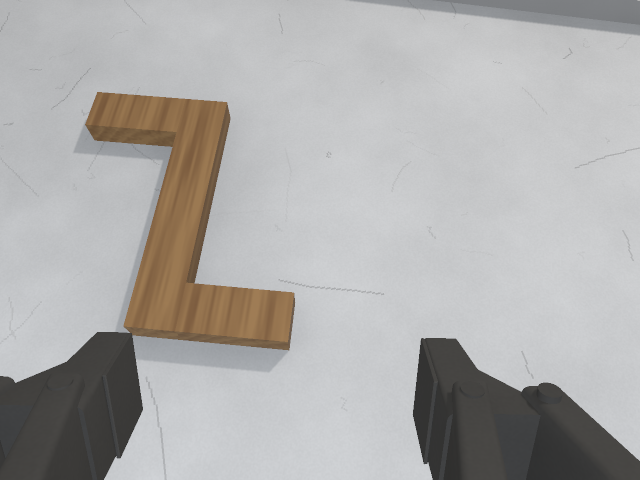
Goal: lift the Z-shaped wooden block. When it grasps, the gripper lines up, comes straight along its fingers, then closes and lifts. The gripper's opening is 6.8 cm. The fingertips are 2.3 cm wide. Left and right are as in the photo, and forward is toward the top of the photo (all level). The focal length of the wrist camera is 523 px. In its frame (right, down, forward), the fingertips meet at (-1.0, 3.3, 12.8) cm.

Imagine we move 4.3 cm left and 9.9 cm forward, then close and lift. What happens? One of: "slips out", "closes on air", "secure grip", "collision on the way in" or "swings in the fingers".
closes on air
